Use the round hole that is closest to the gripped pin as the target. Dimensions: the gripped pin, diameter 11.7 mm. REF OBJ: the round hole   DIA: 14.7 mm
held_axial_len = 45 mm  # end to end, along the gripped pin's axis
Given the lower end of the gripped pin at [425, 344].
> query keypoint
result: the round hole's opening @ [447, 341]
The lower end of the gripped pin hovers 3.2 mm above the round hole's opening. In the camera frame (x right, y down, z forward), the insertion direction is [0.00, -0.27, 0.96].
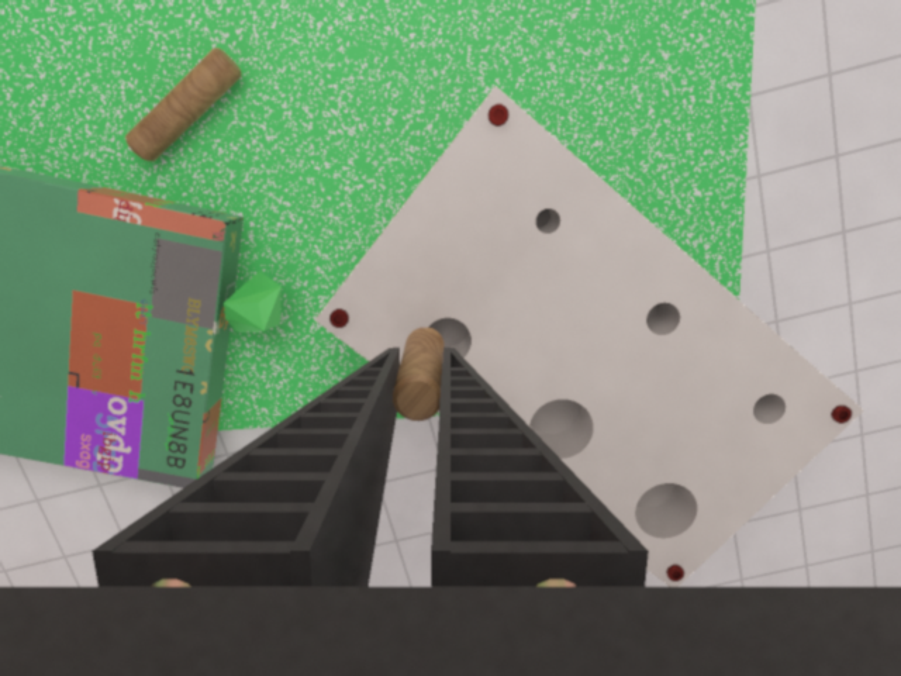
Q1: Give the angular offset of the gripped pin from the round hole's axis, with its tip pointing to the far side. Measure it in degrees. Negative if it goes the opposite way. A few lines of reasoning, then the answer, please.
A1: If it were straight, the gripped pin would be seen about 16° from end-on
It's seen about 16° from end-on
Its tail end leans 16 - 16 = 0°
Final answer: 0
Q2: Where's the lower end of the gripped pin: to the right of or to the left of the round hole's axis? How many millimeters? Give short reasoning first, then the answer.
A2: Tip at [425, 344], round hole at [447, 341]
Gap along the axis ≈ 3.2 mm
Pushed straight in, it lands at [425, 341]
Its miss has a component of 22.0 px left
Scale that way ≈ 3.27 px/mm
Offset = 22.0 / 3.27 = 6.7 mm
Final answer: 6.7 mm left
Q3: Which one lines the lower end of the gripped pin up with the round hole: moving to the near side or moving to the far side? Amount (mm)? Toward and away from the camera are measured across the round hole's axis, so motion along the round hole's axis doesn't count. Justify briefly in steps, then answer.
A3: Tip at [425, 344], round hole at [447, 341]
Gap along the axis ≈ 3.2 mm
Pushed straight in, it lands at [425, 341]
Its miss has a component of 2.7 px to the far side
Scale that way ≈ 3.15 px/mm
Offset = 2.7 / 3.15 = 0.9 mm
Final answer: 0.9 mm to the near side
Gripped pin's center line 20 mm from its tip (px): [422, 365]
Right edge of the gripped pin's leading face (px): [440, 346]
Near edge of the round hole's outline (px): [449, 317]
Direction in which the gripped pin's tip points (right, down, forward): [0.00, -0.27, 0.96]
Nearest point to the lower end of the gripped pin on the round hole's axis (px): [447, 343]
